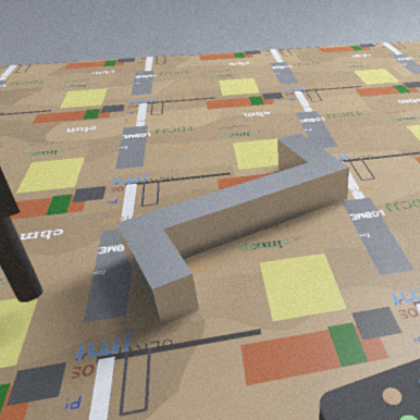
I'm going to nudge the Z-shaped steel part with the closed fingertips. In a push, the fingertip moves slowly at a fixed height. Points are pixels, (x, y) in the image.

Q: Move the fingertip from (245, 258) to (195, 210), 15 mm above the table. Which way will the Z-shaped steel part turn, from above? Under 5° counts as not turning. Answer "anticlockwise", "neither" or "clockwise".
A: clockwise
